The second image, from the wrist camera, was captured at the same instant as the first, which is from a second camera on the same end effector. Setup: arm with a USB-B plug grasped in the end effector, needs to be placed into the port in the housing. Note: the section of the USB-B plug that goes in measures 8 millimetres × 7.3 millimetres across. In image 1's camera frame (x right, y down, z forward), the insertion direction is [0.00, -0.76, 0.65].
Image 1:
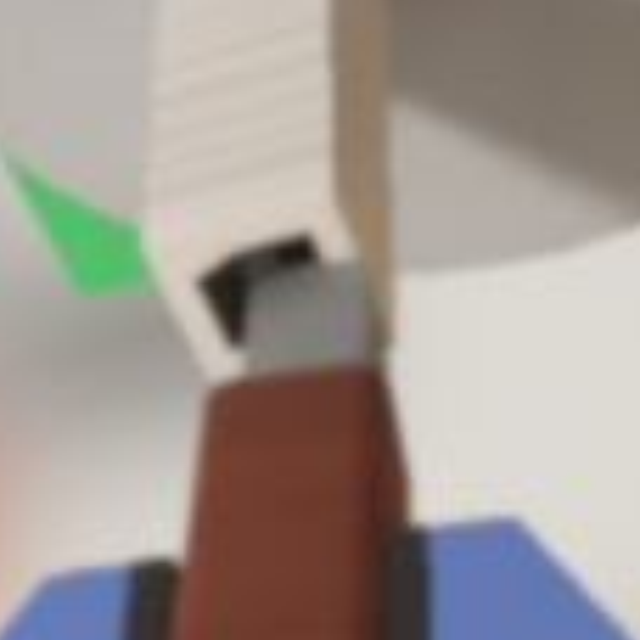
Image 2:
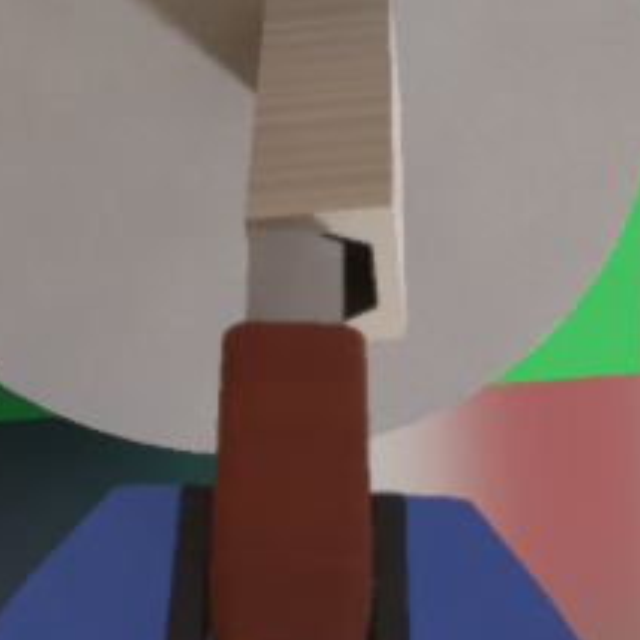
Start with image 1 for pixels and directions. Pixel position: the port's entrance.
(272, 299)
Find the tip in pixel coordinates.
(319, 317)
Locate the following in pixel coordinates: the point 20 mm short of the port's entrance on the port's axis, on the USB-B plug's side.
(268, 543)
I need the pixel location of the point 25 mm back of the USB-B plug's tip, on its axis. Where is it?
(297, 594)
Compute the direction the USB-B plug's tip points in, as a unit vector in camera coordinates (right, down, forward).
[0.05, -0.69, 0.72]
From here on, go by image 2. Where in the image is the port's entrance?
(327, 280)
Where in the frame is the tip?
(294, 268)
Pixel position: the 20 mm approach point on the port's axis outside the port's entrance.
(321, 435)
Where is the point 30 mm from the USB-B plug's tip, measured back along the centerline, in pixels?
(290, 553)
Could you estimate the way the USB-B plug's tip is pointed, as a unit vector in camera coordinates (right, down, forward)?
[0.00, -0.76, 0.64]
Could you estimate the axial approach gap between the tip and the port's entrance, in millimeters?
0.6 mm
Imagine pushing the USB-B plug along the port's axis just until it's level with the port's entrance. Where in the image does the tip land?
(294, 263)
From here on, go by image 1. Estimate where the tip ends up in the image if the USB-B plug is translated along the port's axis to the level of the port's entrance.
(319, 310)
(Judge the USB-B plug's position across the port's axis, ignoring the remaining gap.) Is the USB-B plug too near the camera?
No
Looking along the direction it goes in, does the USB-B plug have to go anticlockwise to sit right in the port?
Yes
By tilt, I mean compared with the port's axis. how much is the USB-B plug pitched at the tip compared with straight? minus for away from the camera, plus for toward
-6°
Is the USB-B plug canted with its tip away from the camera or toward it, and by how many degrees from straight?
Tip away from the camera, 6°
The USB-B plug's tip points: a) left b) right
b
